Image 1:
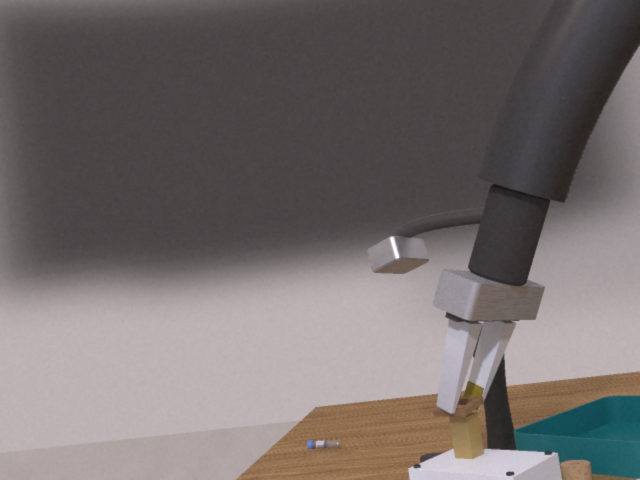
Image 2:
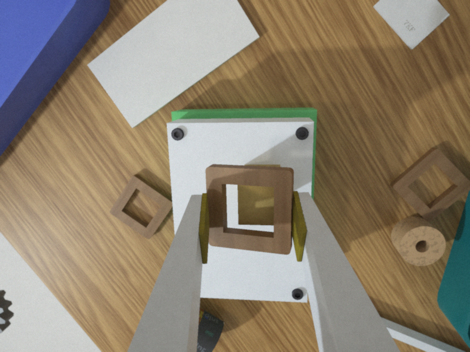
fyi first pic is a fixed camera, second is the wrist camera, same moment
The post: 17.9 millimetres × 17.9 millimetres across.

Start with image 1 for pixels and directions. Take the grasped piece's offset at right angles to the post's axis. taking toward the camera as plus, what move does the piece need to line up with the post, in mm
-2 mm
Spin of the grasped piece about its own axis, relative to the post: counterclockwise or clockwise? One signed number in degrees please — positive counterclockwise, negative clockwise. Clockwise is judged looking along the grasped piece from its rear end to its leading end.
0
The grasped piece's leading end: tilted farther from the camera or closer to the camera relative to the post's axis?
Farther
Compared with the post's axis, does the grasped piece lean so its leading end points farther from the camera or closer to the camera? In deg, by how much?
8° farther
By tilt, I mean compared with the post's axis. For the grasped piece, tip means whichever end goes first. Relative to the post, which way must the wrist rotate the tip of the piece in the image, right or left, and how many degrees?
Left, 6 degrees
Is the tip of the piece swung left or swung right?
It's swung right.
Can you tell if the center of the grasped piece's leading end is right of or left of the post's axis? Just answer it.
Left
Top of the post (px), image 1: (463, 414)
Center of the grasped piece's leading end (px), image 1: (459, 409)
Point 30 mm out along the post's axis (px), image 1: (458, 379)
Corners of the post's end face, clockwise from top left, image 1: (448, 416), (460, 412), (477, 412), (466, 417)
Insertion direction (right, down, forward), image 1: [0.14, 0.99, -0.07]
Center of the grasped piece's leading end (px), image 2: (251, 206)
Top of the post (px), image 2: (259, 204)
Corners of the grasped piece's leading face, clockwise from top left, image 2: (210, 163), (294, 167), (292, 249), (213, 240)
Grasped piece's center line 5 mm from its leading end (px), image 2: (247, 210)
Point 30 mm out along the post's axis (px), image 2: (256, 235)
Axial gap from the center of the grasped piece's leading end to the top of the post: 5 mm
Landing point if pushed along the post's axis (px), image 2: (251, 201)
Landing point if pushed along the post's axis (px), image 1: (460, 415)
